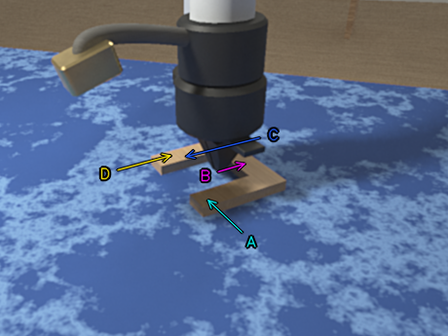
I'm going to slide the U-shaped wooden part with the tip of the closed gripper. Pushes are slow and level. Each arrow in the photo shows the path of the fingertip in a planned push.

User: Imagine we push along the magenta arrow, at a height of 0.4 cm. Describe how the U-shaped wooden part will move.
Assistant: It slides along with almost no turn.
